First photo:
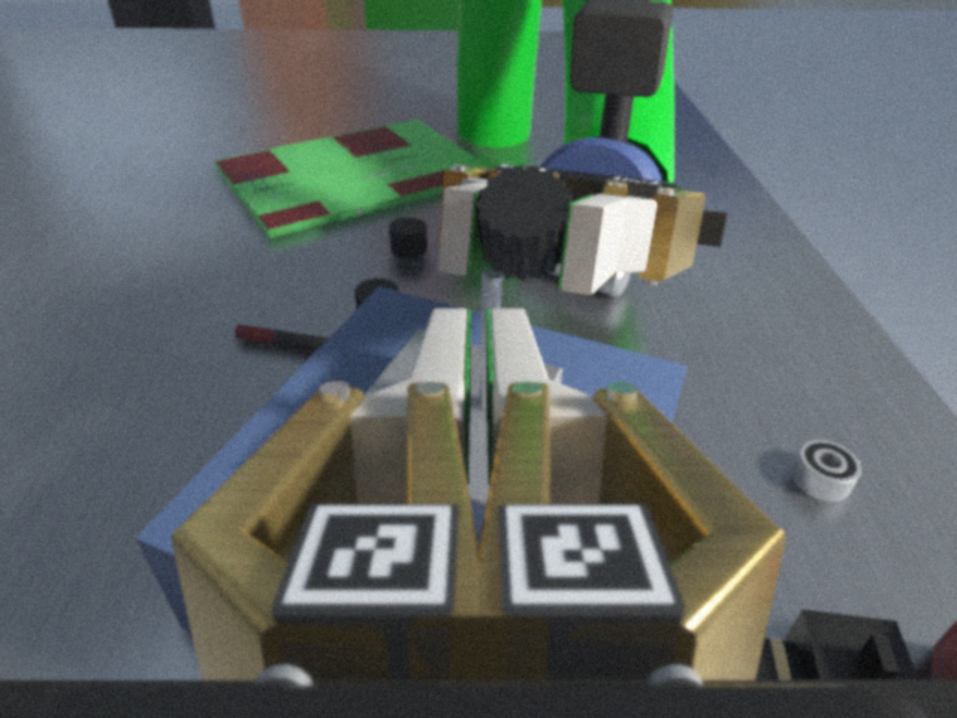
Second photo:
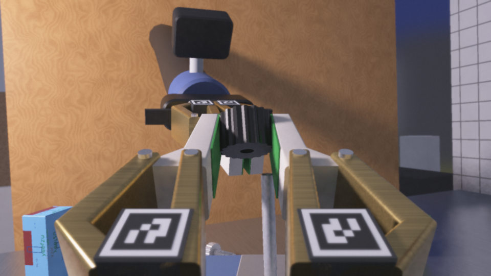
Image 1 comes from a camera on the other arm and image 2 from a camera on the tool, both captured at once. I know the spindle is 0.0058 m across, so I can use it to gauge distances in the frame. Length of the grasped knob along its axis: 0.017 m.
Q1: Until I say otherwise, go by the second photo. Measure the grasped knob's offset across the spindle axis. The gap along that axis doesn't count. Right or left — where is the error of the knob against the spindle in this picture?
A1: Left

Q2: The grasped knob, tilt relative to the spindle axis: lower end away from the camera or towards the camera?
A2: Towards

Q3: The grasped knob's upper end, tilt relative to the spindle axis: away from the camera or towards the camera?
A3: Away
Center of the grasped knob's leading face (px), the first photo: (524, 244)
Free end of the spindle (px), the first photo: (492, 271)
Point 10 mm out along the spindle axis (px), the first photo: (493, 240)
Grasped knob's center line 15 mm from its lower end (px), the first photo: (524, 206)
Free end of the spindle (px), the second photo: (267, 173)
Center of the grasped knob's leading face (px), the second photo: (246, 151)
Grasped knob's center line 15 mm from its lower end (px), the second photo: (244, 120)
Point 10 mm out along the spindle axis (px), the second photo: (266, 151)
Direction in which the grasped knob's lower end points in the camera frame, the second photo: [0.07, 0.94, -0.34]
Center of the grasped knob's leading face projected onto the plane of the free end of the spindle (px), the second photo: (247, 174)
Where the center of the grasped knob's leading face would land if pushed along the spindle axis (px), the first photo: (522, 277)

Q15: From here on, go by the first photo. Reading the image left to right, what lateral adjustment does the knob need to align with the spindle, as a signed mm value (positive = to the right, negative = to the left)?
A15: -8.4 mm

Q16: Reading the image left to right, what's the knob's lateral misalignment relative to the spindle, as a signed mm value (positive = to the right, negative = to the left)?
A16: +8.4 mm
